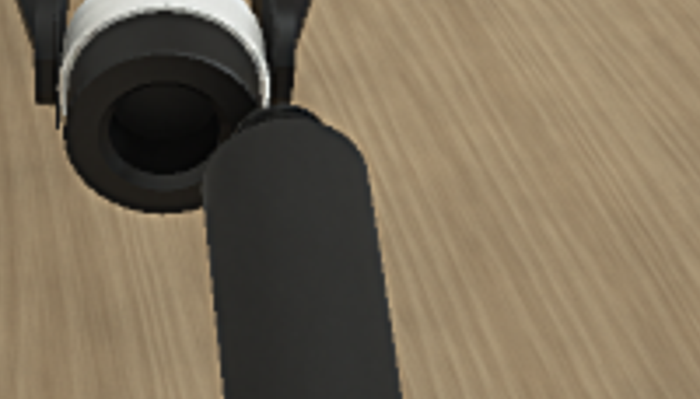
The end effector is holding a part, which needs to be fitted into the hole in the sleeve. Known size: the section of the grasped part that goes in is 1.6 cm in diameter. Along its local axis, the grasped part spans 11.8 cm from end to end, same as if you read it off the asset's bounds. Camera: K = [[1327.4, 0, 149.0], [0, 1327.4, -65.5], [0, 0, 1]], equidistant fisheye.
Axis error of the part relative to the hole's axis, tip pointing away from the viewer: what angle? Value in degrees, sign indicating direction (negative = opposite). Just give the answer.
0

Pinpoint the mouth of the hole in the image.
[164, 137]

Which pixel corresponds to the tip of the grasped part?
[279, 142]

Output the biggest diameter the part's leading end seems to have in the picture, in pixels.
93 px

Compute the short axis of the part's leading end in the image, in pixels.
74 px

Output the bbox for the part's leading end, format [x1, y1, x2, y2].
[233, 104, 325, 179]

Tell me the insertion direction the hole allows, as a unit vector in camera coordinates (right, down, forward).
[0.00, -0.46, 0.89]

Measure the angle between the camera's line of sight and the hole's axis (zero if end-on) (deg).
36°

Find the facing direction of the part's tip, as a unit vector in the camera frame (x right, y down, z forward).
[0.00, -0.46, 0.89]

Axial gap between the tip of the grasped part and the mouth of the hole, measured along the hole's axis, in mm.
2 mm

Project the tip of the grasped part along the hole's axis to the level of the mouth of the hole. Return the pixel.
[278, 136]
